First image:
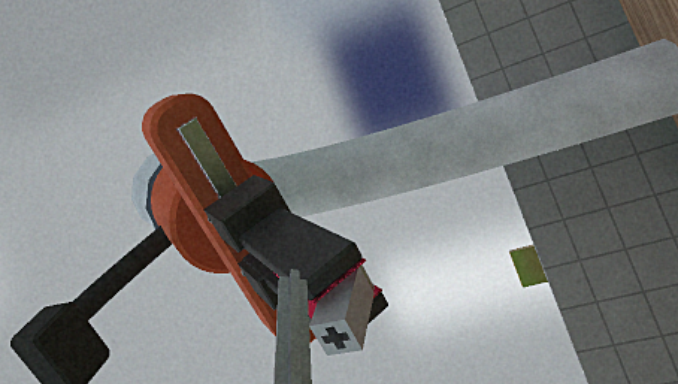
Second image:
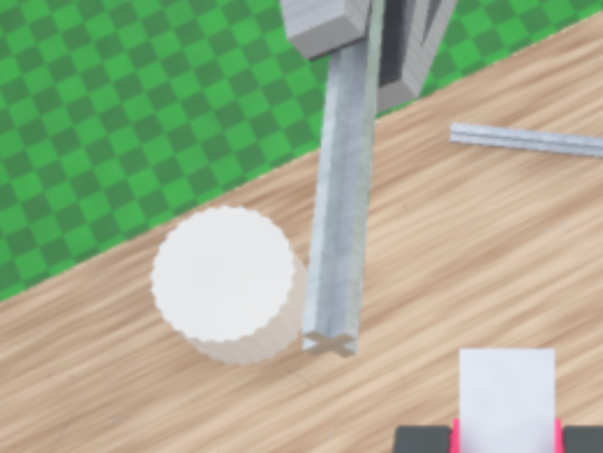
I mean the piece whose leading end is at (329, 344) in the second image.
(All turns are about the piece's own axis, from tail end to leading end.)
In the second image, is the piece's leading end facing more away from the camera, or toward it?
toward

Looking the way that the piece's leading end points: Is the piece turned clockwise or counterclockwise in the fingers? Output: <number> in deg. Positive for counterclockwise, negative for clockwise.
-9.5
